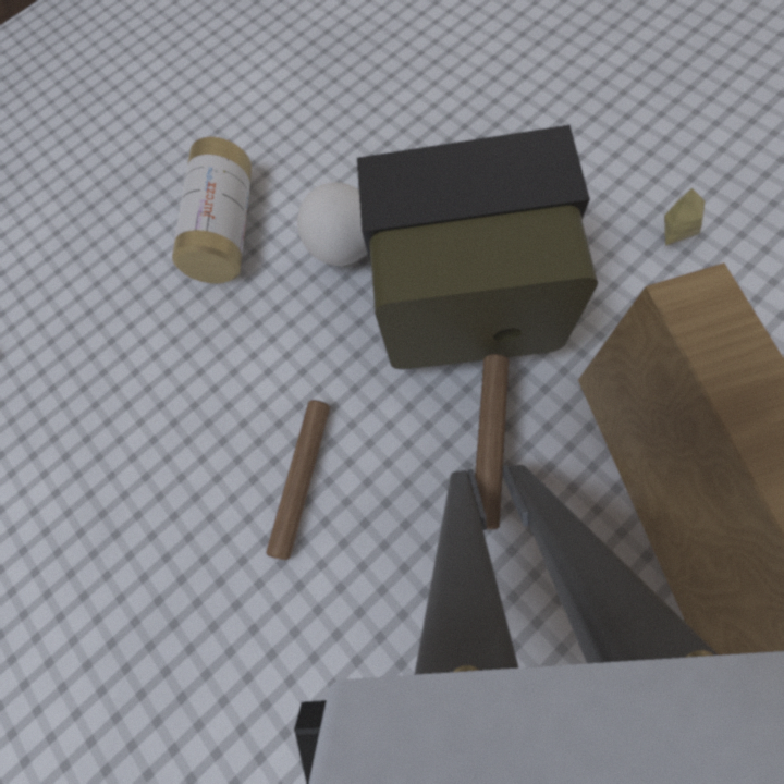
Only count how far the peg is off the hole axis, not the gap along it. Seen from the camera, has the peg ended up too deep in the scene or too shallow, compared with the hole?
Too deep

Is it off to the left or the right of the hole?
left

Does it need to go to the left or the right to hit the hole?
right

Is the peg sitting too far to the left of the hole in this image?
Yes

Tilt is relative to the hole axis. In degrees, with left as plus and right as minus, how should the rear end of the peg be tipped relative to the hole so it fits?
-12°

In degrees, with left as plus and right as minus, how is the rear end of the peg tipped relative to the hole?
+12°

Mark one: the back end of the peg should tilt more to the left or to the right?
right
